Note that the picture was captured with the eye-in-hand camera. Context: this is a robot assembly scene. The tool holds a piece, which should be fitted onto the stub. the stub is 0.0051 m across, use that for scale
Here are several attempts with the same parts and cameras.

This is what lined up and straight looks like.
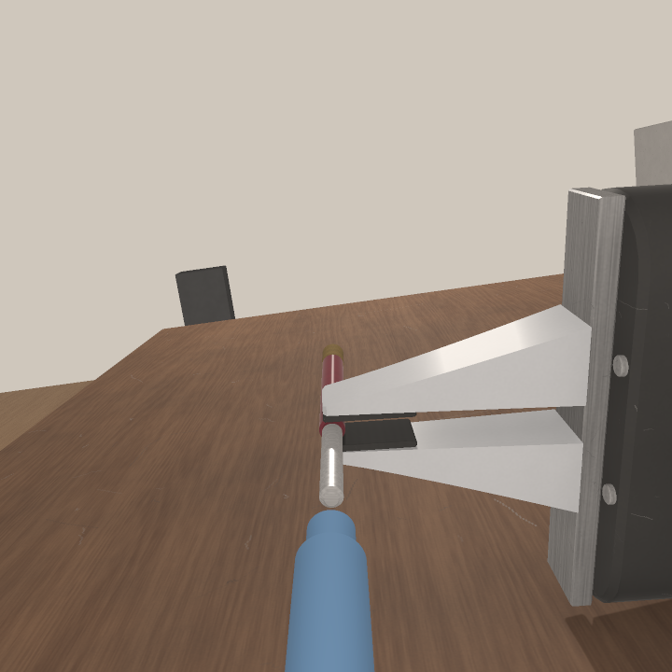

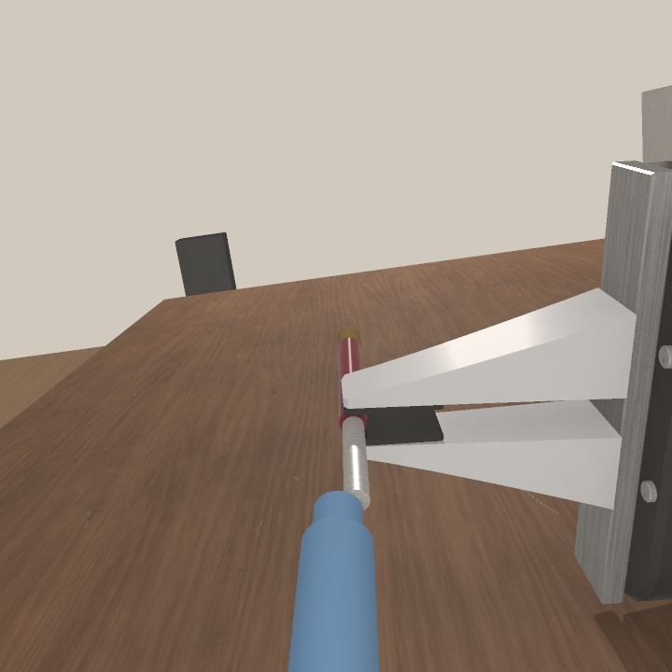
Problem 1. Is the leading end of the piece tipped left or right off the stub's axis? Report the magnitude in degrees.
right, 1°
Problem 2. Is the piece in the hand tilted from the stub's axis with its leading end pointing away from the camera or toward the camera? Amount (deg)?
toward, 2°
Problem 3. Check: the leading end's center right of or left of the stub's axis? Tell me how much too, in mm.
left, 3.6 mm
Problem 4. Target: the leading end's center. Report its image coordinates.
(338, 510)
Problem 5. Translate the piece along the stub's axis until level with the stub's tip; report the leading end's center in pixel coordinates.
(338, 504)
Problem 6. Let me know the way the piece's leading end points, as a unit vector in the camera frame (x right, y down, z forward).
[0.02, -0.39, 0.92]
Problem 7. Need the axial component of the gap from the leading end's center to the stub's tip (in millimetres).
1.7 mm

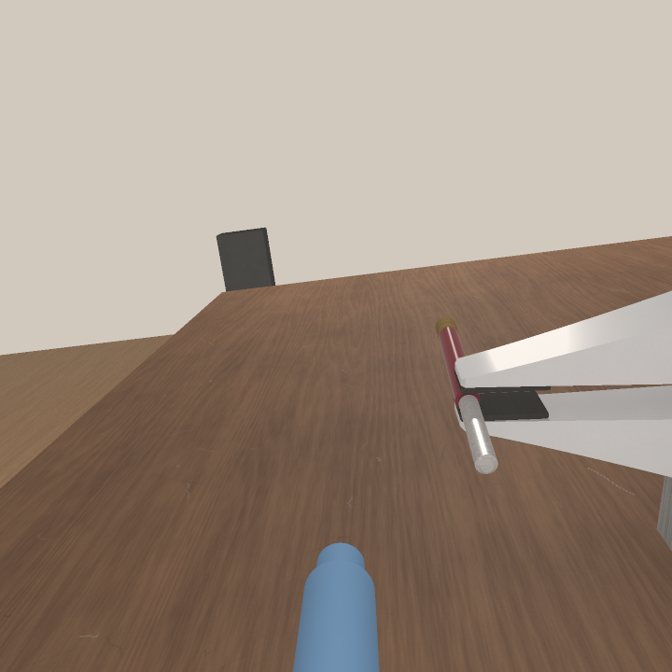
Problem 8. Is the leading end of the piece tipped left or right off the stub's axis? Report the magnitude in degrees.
left, 3°
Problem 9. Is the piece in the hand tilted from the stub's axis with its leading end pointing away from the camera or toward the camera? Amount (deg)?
away, 11°
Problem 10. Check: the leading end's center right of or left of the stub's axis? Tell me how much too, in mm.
left, 32.2 mm
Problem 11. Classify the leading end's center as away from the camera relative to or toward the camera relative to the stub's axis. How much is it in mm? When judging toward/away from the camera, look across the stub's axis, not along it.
away, 3.1 mm
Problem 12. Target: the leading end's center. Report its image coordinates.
(340, 564)
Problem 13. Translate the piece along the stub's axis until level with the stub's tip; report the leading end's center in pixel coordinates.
(345, 490)
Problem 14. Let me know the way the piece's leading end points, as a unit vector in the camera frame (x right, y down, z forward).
[0.03, -0.17, 0.98]
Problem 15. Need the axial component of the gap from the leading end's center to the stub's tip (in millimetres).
24.4 mm

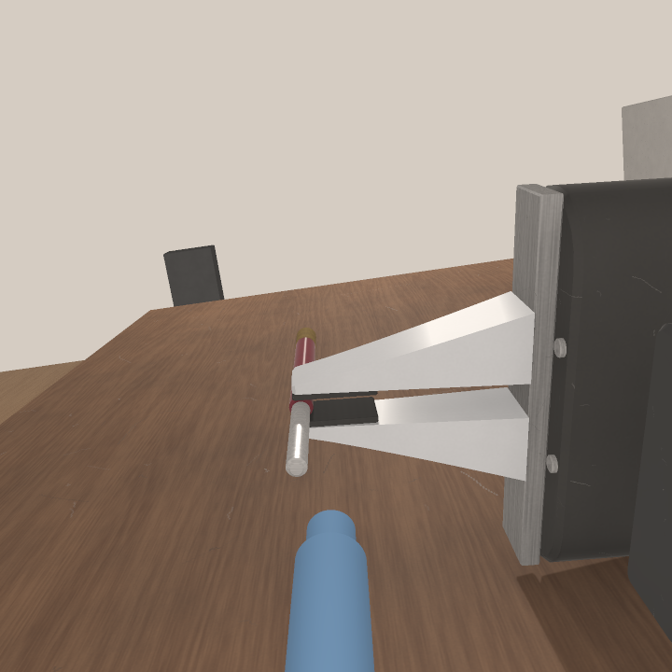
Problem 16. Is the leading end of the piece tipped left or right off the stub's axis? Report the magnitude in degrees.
right, 1°
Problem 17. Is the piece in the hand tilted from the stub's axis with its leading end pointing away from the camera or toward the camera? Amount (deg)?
away, 2°
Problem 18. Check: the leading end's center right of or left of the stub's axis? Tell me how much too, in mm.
right, 7.6 mm
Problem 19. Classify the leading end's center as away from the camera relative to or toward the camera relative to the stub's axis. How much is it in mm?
toward, 3.2 mm
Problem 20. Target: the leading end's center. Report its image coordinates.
(331, 530)
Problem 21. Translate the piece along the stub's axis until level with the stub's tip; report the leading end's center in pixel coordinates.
(330, 458)
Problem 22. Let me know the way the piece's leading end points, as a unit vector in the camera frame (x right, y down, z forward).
[0.00, -0.31, 0.95]
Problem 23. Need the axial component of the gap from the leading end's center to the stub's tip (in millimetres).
26.3 mm

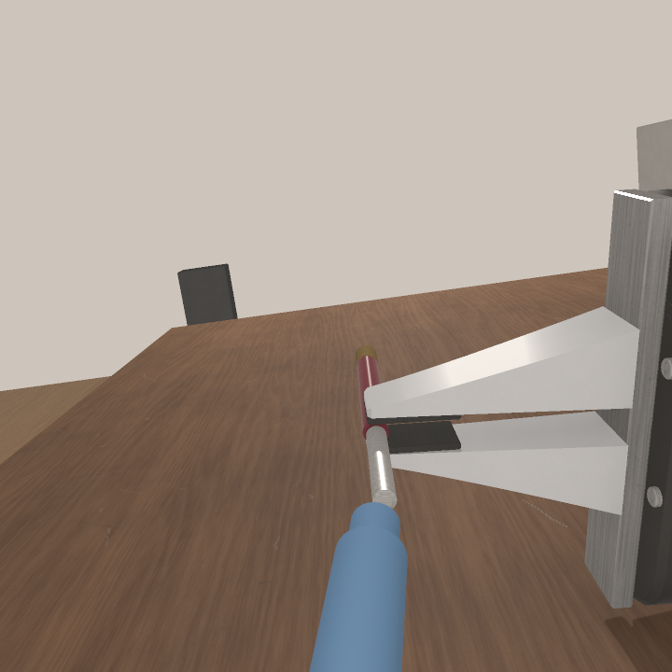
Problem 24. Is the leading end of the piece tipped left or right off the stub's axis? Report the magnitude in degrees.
right, 8°
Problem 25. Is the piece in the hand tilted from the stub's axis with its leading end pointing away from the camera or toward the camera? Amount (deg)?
toward, 1°
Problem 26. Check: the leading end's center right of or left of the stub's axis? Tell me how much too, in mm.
left, 2.3 mm
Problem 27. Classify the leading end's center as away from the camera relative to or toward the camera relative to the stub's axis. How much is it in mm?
toward, 3.0 mm
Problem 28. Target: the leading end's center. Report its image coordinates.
(375, 522)
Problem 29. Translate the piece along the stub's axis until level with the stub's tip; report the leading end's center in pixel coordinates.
(372, 492)
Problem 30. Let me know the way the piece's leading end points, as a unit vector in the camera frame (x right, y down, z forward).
[0.14, -0.35, 0.93]
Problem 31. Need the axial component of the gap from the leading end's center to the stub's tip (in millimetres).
10.5 mm

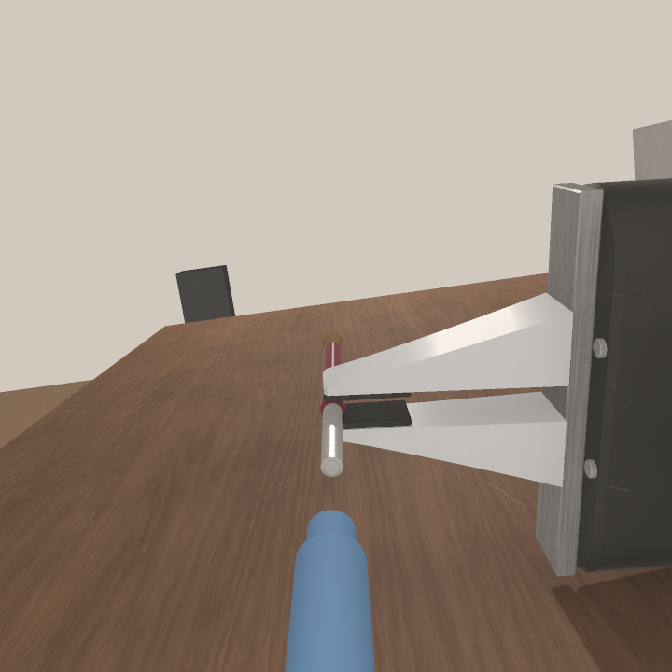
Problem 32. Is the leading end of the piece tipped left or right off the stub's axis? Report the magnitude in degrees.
0°
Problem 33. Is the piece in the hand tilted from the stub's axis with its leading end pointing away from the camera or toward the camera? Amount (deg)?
0°
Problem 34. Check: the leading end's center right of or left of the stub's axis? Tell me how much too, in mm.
0.0 mm
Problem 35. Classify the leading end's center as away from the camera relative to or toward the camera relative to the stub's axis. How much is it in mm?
0.0 mm
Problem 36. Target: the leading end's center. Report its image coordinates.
(331, 530)
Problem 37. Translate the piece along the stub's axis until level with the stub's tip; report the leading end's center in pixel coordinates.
(331, 469)
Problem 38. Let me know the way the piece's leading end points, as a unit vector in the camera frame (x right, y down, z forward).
[0.00, -0.31, 0.95]
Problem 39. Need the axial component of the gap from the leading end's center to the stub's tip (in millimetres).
23.0 mm

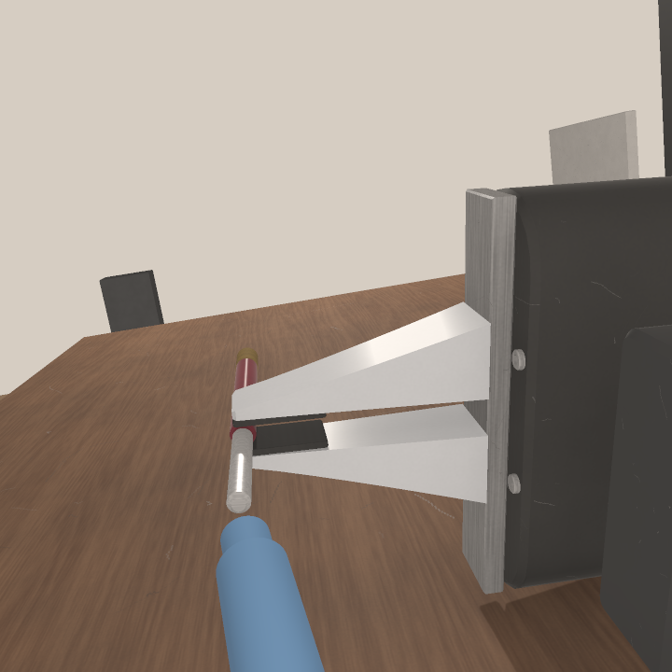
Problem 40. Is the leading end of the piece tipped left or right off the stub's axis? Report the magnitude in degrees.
left, 9°
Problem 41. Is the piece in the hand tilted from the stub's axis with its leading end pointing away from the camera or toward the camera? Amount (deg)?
away, 1°
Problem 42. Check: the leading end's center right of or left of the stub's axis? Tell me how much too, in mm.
right, 1.6 mm
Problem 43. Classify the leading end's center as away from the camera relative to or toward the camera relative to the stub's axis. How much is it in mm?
toward, 0.6 mm
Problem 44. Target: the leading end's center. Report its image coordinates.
(245, 536)
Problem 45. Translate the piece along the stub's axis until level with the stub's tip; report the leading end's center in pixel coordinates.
(246, 503)
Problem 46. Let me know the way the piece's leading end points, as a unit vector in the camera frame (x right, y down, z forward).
[-0.26, -0.30, 0.92]
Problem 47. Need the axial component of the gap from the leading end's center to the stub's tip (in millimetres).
11.4 mm

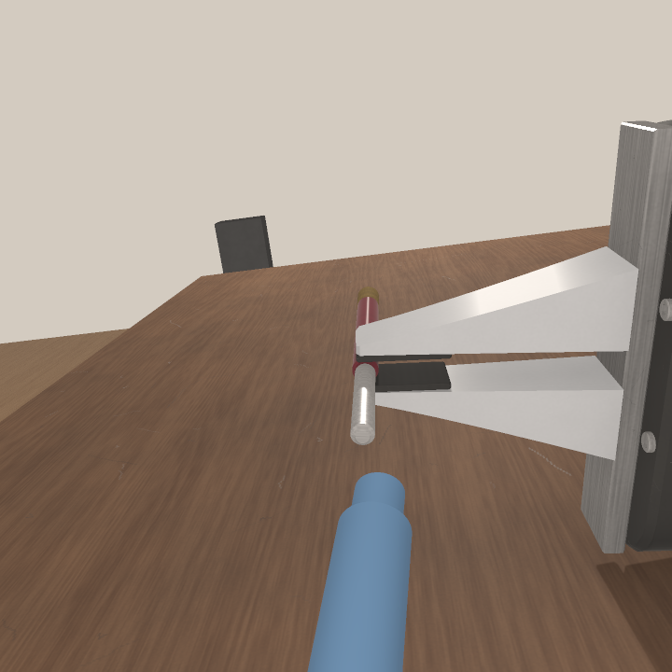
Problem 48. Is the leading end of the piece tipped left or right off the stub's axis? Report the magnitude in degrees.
right, 5°
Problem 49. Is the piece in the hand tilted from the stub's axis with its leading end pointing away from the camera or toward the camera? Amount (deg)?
toward, 6°
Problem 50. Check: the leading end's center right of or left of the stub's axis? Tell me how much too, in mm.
right, 3.6 mm
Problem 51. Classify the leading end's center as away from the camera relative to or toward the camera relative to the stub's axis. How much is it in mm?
away, 1.9 mm
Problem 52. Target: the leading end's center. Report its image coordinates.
(379, 490)
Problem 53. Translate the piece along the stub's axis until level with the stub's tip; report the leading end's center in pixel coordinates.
(379, 445)
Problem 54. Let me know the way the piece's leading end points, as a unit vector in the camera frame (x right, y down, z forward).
[0.15, -0.48, 0.87]
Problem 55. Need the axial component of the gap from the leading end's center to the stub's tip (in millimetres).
15.6 mm
